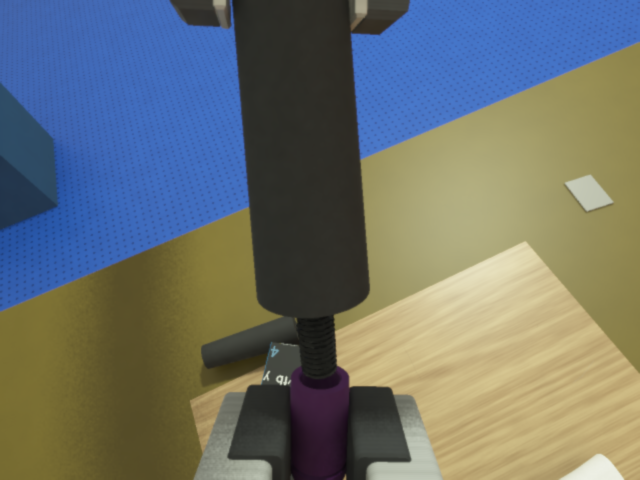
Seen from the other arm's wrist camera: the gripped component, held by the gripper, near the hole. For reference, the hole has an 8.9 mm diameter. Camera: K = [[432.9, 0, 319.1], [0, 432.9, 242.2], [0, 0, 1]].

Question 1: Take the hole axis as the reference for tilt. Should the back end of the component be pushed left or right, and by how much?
Right, 5°
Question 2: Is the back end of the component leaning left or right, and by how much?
Left, 5°
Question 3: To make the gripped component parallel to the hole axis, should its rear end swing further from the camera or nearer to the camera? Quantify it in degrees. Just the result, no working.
further, 6°
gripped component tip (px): (319, 368)
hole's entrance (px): (320, 377)
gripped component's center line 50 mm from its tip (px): (300, 133)
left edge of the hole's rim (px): (299, 376)
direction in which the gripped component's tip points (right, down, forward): [0.07, 0.94, 0.33]
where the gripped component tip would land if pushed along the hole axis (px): (319, 377)
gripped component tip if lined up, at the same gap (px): (320, 368)
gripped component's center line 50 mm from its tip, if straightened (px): (323, 131)
